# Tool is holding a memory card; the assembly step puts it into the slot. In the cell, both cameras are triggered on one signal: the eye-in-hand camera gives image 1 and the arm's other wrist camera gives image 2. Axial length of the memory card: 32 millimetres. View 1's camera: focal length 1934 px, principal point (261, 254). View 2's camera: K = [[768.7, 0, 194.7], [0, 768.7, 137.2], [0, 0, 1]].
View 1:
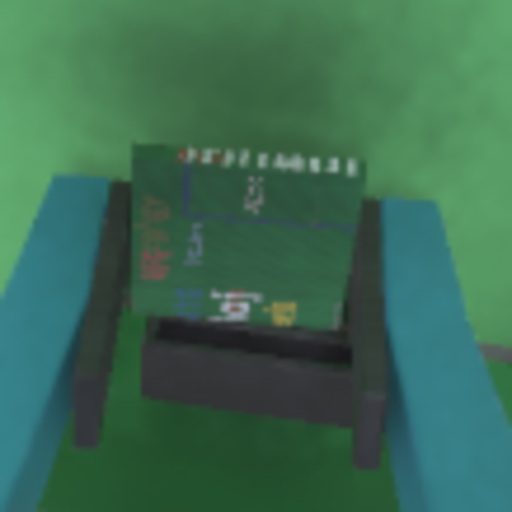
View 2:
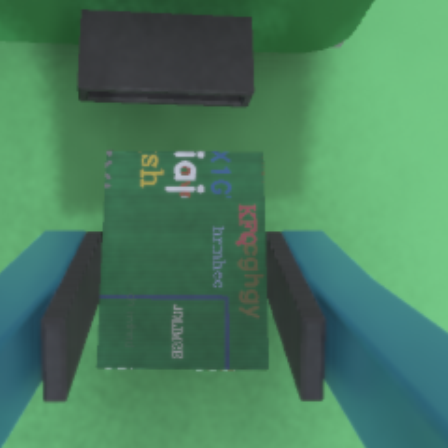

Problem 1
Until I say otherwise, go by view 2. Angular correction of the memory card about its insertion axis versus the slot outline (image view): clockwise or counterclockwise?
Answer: clockwise

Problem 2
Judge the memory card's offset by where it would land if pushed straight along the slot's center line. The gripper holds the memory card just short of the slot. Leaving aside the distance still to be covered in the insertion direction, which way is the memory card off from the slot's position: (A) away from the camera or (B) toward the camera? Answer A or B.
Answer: B

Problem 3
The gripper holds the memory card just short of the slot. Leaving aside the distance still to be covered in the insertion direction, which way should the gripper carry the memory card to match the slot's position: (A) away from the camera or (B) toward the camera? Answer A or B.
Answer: A
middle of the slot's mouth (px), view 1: (259, 341)
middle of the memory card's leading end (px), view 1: (235, 314)
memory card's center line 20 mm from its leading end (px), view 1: (243, 222)
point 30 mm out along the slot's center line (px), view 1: (272, 208)
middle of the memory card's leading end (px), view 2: (184, 153)
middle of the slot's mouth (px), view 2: (165, 98)
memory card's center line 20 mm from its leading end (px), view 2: (183, 283)
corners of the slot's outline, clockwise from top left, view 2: (88, 92), (242, 97), (239, 104), (88, 98)
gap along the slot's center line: 10.1 mm
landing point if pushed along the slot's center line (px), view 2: (185, 92)
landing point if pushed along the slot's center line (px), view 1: (232, 355)
